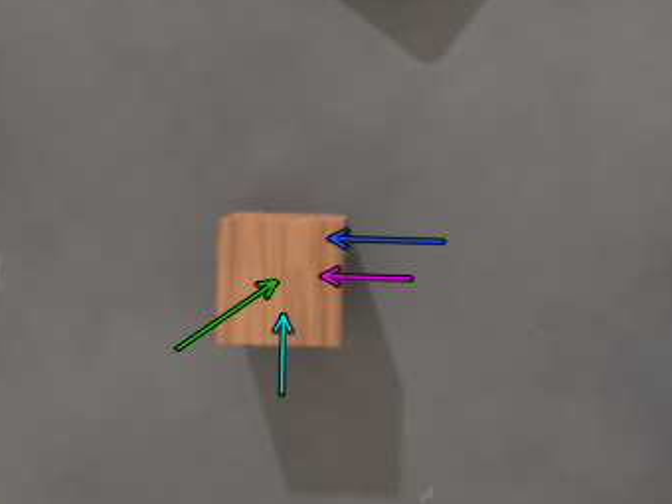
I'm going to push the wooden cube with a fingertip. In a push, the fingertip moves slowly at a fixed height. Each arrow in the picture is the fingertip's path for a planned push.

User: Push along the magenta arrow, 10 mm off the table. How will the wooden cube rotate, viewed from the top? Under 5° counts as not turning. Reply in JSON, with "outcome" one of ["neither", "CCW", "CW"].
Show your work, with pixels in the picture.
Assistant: The push goes from (410, 278) to (322, 276).
In the picture, it goes mostly left.
The center of mass is at (285, 274).
The push's line passes through the center of mass.
Pushing left, through the center of mass, slides it with almost no turn.
Answer: {"outcome": "neither"}
